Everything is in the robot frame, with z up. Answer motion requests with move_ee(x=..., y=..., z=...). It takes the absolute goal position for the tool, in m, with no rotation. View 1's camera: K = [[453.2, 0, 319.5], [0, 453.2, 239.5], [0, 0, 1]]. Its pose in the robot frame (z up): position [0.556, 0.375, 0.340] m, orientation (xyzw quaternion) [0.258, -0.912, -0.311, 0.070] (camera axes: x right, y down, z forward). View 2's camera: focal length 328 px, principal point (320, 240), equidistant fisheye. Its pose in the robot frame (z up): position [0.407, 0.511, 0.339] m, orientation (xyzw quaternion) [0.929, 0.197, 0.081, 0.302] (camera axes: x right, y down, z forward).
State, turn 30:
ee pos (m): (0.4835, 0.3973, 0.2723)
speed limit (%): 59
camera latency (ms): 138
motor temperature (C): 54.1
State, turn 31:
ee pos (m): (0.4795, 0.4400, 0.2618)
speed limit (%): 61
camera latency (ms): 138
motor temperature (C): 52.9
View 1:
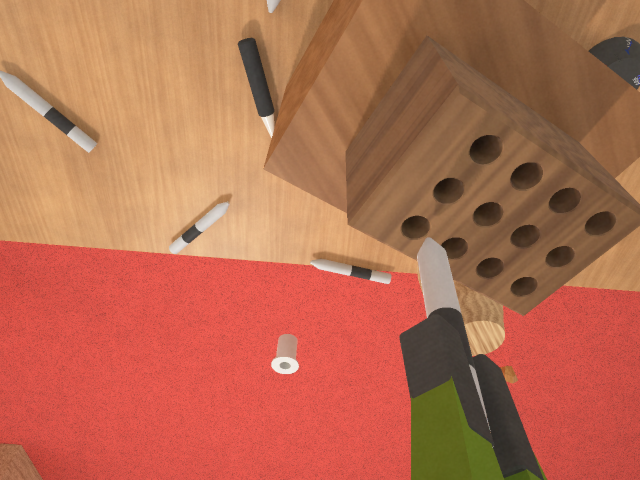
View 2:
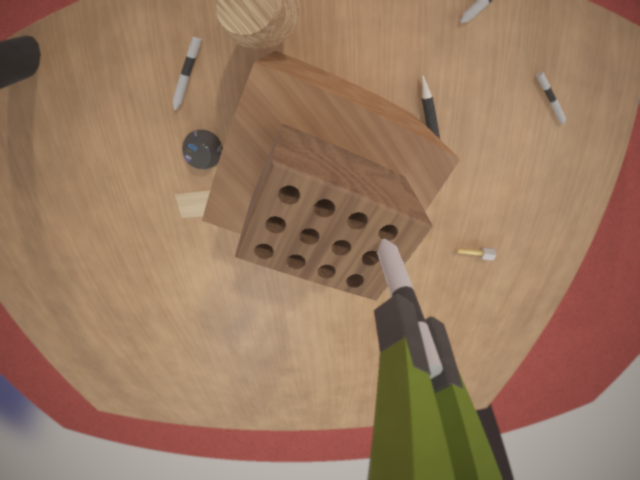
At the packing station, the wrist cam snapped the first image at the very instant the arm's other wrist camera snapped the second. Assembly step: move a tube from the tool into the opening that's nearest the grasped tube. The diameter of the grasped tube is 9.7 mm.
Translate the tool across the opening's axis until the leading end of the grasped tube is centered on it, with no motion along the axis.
move_ee(x=0.4829, y=0.4414, z=0.2618)
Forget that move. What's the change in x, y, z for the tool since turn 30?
(-0.0040, 0.0427, -0.0105)
